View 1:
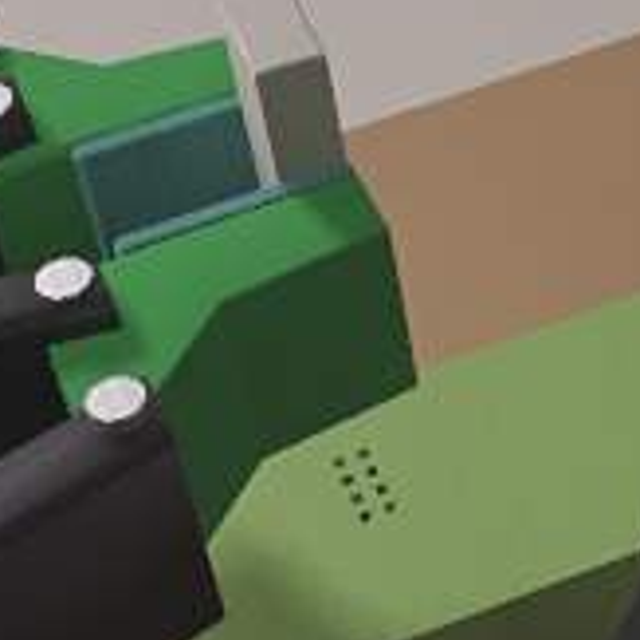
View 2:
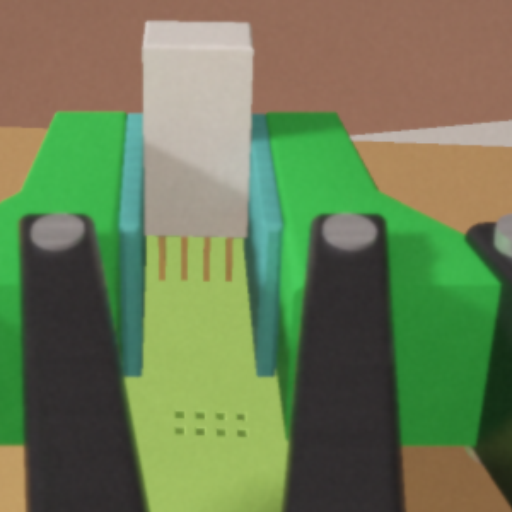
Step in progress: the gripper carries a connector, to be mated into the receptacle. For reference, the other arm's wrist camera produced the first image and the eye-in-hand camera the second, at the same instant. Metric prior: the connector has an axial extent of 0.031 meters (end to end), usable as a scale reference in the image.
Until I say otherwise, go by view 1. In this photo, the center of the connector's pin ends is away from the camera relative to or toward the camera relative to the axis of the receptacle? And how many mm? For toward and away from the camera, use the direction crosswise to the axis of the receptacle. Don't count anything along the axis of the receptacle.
away, 3 mm
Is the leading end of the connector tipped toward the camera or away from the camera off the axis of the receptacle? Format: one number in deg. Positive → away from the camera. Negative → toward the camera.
-2.4
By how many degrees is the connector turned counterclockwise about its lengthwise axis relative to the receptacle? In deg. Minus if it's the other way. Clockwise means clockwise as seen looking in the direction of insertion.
-1.7
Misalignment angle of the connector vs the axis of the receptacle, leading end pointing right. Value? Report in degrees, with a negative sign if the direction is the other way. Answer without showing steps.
0.4
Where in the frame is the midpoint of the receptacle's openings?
[365, 484]
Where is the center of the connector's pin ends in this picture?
[329, 299]
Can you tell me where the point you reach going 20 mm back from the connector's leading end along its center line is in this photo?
[292, 127]
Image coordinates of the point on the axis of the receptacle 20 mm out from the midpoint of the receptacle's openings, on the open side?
[335, 341]
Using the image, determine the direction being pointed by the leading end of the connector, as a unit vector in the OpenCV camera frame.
[0.07, 0.68, 0.73]
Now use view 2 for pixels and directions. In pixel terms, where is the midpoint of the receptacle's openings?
[211, 422]
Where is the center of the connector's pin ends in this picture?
[195, 271]
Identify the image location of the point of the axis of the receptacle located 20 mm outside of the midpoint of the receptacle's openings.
[221, 292]
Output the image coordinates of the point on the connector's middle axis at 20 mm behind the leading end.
[197, 121]
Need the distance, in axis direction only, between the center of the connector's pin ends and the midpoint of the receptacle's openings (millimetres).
22 mm
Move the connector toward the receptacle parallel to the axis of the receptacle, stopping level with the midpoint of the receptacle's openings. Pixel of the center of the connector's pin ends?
[186, 416]
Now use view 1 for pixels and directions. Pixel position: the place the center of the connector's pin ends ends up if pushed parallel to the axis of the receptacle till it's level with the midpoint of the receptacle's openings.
[362, 460]
